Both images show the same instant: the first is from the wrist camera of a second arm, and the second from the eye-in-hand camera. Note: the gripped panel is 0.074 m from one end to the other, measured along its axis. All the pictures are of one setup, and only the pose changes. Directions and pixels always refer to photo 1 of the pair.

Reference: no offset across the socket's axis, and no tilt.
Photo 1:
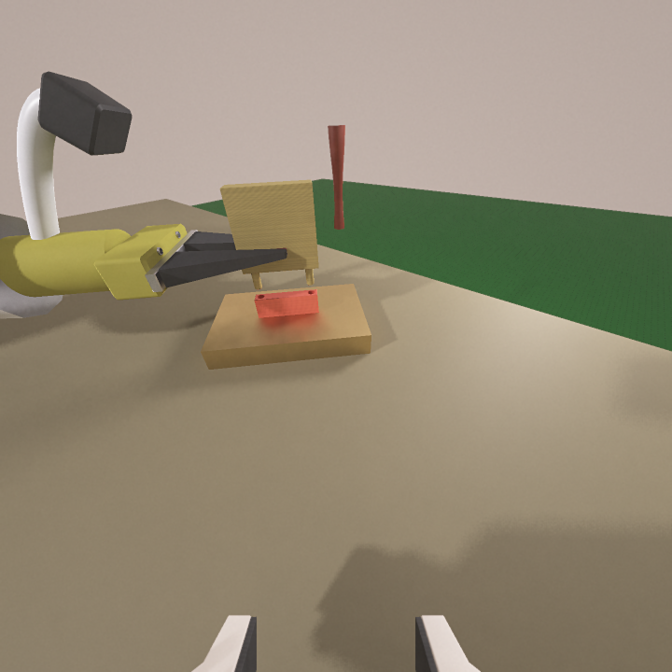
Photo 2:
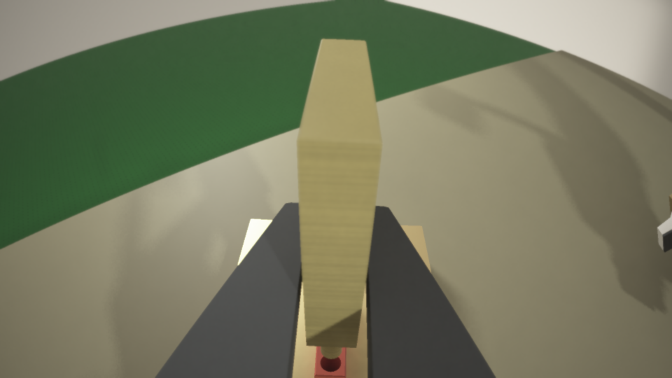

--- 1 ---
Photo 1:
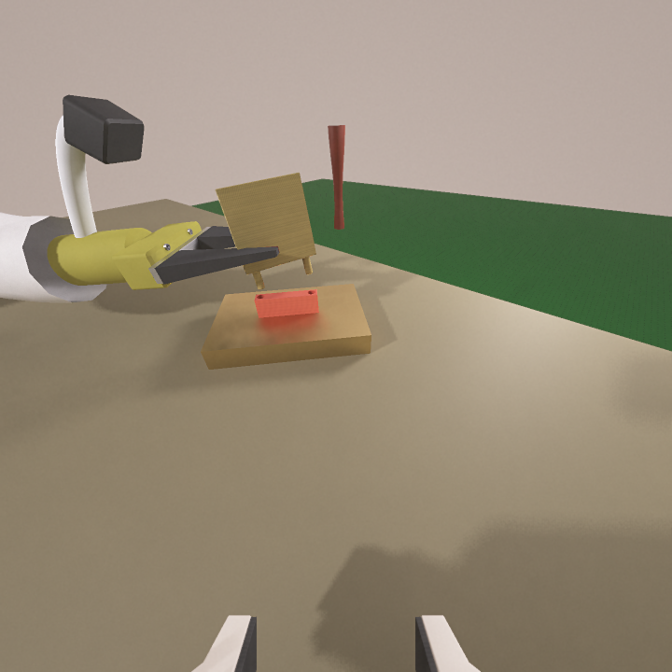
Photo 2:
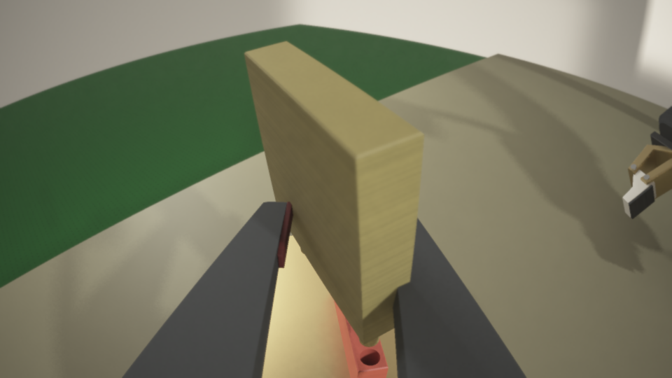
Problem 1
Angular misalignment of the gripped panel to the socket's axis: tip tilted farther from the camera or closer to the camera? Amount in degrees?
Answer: Closer, 7 degrees
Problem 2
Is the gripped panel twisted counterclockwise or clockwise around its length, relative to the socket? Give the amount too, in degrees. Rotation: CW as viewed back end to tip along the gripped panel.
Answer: Counterclockwise, 19 degrees
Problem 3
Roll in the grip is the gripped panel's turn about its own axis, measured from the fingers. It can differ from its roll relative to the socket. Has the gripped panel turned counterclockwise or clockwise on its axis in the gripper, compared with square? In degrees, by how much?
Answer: Counterclockwise, 30 degrees
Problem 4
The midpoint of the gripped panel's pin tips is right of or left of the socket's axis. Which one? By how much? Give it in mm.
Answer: Right, 1.8 mm

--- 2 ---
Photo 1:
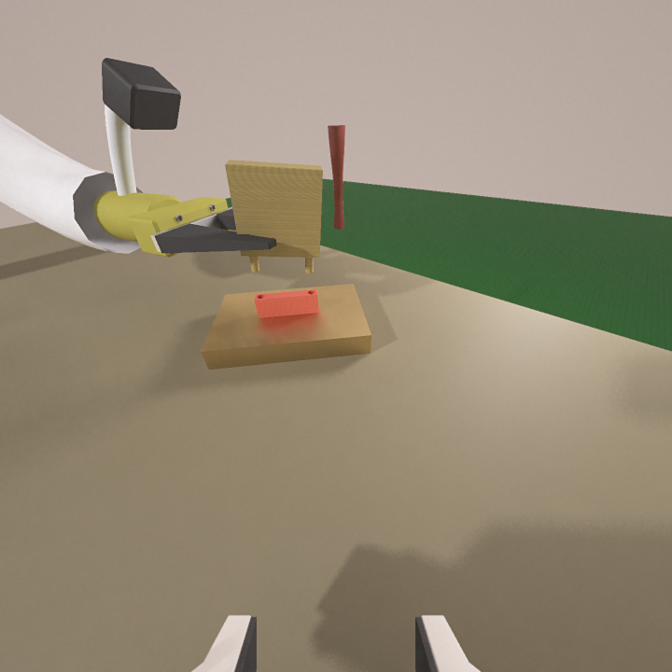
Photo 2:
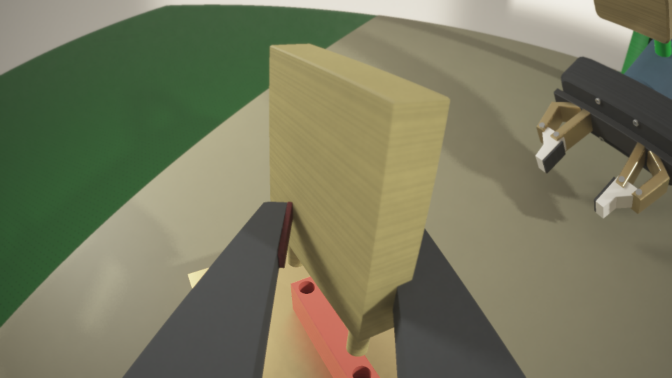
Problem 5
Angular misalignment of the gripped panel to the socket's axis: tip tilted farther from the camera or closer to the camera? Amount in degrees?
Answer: Farther, 6 degrees
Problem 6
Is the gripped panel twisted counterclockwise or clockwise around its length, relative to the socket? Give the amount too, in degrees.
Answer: 0 degrees
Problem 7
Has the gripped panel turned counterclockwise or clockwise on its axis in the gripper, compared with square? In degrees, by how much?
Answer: Counterclockwise, 30 degrees
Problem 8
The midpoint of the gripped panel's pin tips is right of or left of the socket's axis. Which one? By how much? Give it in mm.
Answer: Right, 0.3 mm

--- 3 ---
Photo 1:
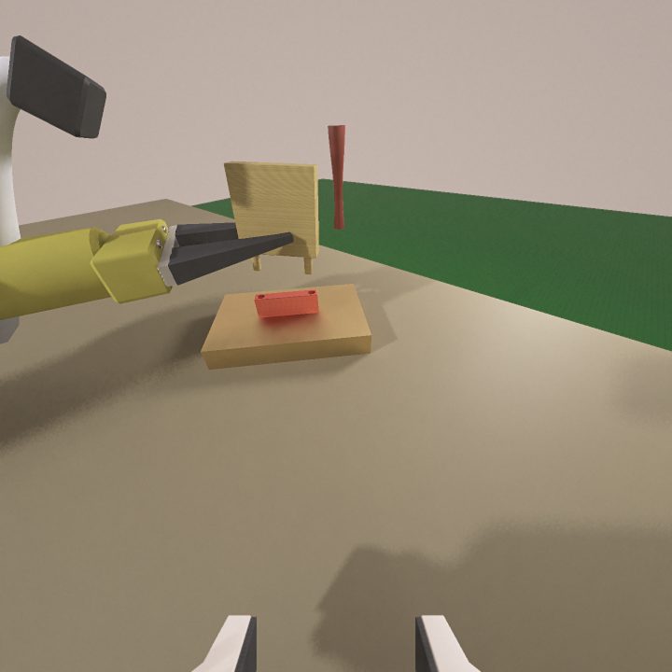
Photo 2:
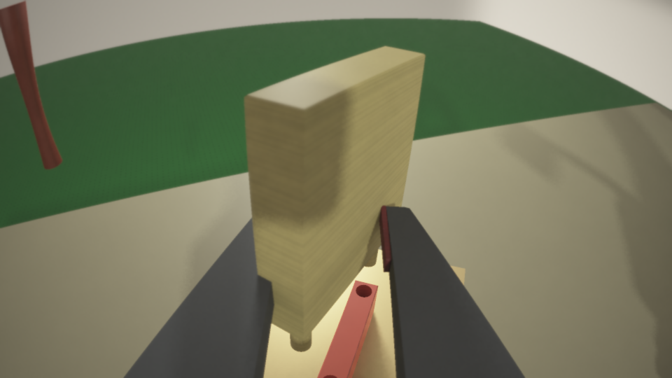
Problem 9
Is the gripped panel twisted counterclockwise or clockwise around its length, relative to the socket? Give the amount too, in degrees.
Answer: Clockwise, 13 degrees
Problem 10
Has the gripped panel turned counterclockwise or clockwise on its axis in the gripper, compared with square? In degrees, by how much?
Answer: Clockwise, 29 degrees
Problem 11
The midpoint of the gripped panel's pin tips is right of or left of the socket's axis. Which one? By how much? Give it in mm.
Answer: Right, 0.4 mm
